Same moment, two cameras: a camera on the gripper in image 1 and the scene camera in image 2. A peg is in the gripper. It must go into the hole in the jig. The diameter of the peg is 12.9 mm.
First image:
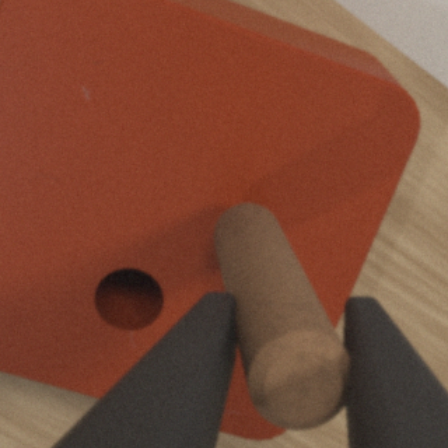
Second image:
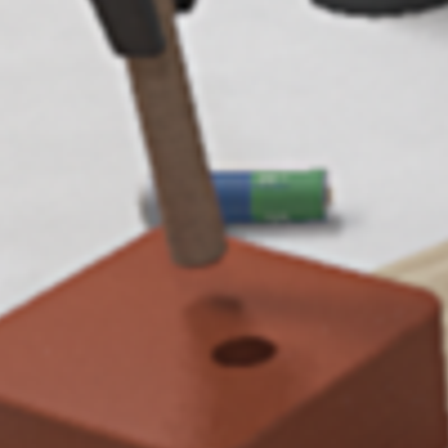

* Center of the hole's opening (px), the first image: x=129, y=299
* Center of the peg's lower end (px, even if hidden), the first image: x=246, y=233
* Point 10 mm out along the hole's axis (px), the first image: x=125, y=321
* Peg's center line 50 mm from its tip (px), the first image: x=277, y=316
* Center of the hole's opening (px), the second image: x=244, y=351
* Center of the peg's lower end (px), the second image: x=201, y=261
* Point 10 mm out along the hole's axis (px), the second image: x=238, y=309
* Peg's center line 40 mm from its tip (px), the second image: x=161, y=88
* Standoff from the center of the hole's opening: 8 mm
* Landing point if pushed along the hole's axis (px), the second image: x=205, y=295
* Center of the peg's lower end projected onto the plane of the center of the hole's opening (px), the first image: x=244, y=218
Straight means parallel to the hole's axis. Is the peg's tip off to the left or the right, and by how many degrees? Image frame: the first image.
The left, 2°
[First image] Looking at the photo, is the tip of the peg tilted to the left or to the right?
To the left.
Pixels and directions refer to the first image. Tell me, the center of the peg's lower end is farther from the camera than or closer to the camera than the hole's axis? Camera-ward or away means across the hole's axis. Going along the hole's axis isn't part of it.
Closer
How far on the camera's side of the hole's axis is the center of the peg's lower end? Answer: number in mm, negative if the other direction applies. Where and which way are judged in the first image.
19
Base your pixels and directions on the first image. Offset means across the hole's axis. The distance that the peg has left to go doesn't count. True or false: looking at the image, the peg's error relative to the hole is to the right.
True
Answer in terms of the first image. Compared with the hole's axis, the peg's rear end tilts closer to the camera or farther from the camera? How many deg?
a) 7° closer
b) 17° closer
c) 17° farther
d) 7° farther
a
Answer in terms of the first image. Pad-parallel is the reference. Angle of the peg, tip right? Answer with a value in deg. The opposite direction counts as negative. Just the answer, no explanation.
-9
